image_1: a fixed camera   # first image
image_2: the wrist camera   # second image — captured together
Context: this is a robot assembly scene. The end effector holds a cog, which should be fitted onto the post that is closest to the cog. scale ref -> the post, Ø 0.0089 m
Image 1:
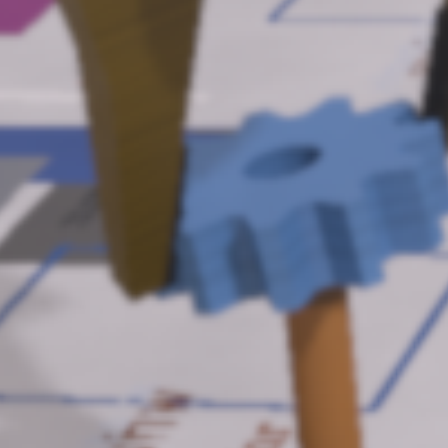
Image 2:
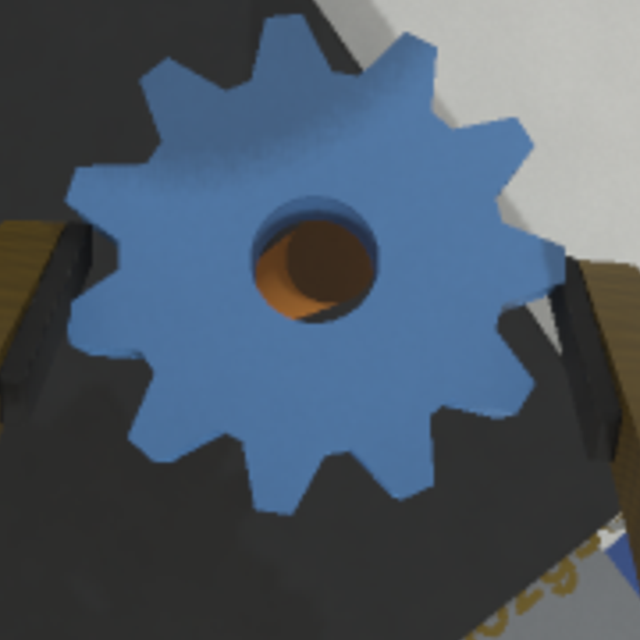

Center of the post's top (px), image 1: (315, 294)
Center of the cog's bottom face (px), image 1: (303, 243)
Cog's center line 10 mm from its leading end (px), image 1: (285, 174)
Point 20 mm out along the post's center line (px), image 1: (301, 151)
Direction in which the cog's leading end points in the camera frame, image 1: [0.25, 0.94, 0.23]
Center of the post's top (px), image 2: (330, 259)
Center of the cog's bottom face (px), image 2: (314, 277)
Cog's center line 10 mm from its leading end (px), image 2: (314, 262)
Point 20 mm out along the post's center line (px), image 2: (367, 238)
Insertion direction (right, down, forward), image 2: [-0.22, 0.07, 0.97]
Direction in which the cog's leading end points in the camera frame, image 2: [-0.08, 0.12, 0.99]
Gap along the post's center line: 8.5 mm
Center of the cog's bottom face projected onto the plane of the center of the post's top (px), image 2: (301, 283)
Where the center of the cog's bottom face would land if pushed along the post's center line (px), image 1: (309, 304)
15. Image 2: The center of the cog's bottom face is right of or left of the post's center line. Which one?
Left
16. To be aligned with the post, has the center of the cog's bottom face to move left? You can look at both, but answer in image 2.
No
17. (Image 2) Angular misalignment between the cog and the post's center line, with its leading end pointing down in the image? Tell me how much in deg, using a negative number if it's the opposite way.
3
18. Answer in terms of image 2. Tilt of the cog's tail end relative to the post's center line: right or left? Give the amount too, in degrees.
Left, 8 deg
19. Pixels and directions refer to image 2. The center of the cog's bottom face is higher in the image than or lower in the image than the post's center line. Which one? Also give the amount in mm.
Lower, 2.5 mm
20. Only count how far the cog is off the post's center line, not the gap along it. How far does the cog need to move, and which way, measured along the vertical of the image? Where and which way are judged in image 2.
2.5 mm toward the top
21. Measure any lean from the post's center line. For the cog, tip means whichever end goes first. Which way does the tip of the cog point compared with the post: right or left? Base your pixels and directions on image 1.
Right
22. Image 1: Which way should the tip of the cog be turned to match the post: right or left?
Left
